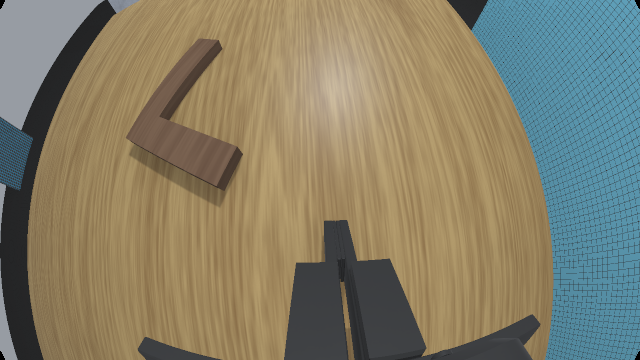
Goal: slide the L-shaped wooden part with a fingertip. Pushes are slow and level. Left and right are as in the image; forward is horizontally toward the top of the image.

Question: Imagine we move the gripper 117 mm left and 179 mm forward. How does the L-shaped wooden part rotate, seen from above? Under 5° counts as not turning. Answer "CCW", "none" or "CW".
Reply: CCW
